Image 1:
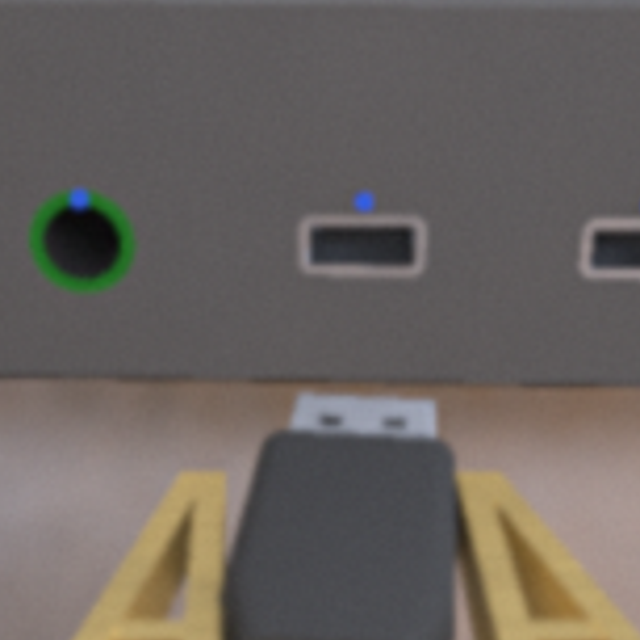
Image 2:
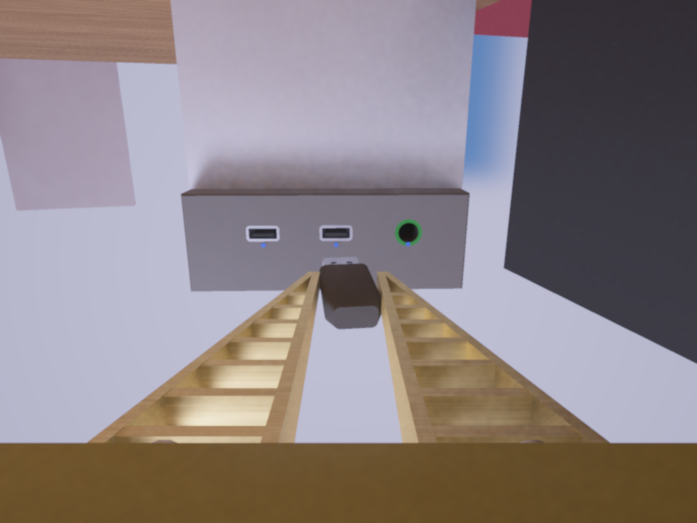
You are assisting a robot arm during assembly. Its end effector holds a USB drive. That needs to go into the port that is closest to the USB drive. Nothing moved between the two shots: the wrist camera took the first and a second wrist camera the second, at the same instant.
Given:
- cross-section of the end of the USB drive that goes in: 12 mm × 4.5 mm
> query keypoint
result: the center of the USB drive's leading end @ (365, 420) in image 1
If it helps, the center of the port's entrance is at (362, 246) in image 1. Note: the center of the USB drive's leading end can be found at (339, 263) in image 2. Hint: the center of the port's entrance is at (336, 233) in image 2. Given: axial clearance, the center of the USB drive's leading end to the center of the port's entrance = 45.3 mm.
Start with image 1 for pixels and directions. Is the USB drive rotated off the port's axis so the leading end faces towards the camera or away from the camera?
away
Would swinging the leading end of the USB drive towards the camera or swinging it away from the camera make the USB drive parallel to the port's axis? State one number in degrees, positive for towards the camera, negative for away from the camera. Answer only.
3
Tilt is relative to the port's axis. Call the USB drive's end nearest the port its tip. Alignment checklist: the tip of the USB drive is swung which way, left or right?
right
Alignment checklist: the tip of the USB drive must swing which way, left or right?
left
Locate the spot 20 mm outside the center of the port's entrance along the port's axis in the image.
(367, 311)
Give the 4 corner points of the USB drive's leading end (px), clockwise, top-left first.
(297, 392), (435, 399), (432, 447), (296, 440)
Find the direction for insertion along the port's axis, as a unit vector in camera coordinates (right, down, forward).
[0.03, -0.50, 0.87]
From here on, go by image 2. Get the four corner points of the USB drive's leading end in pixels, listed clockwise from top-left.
(322, 257), (357, 256), (357, 268), (322, 270)
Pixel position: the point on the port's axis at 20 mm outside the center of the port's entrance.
(336, 244)
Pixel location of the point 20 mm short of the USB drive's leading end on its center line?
(346, 285)
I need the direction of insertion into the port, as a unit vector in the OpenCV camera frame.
[-0.03, -0.29, 0.96]
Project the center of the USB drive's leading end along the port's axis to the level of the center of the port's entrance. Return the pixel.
(338, 233)
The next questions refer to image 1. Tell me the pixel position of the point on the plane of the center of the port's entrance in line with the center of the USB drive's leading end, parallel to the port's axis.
(353, 245)
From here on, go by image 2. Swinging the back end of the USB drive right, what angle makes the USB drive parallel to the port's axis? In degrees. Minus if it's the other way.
-5
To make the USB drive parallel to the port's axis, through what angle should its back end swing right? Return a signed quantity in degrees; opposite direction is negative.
-5
